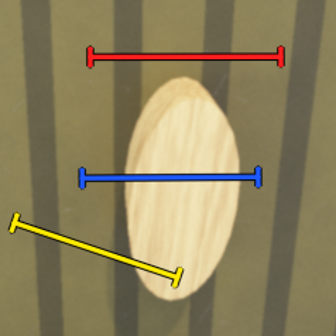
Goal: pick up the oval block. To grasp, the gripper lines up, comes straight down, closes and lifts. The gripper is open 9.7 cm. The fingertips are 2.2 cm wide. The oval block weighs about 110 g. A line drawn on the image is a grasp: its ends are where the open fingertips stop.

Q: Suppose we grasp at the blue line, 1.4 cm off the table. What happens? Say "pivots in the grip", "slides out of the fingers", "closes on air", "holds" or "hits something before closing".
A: holds
